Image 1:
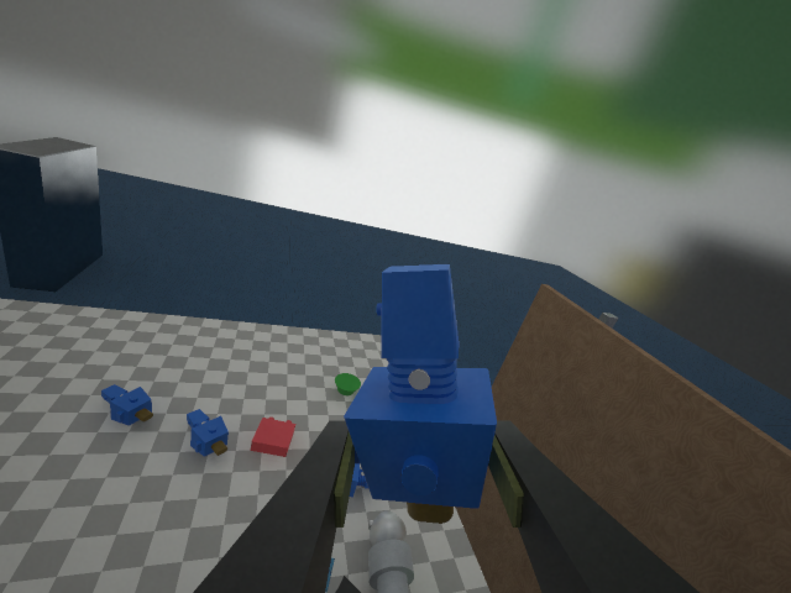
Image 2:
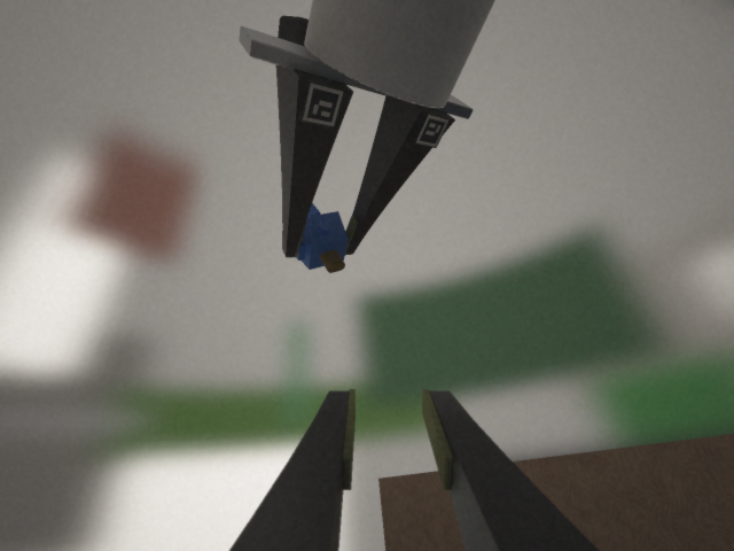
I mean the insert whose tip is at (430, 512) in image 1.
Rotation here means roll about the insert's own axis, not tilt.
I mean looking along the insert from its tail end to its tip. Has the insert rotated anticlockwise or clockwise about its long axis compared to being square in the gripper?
Clockwise
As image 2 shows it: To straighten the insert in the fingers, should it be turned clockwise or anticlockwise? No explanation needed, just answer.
Clockwise
